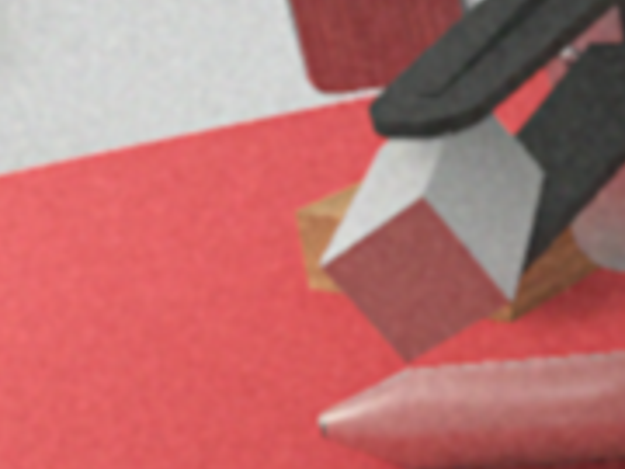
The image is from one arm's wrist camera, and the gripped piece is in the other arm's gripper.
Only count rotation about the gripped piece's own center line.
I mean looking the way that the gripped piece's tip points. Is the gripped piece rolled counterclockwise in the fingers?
no
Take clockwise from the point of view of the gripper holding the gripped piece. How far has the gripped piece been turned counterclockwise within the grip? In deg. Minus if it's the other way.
-29.7
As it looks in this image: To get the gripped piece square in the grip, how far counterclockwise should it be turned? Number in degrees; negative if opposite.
-29.7
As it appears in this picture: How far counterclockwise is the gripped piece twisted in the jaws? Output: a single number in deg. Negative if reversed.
29.7
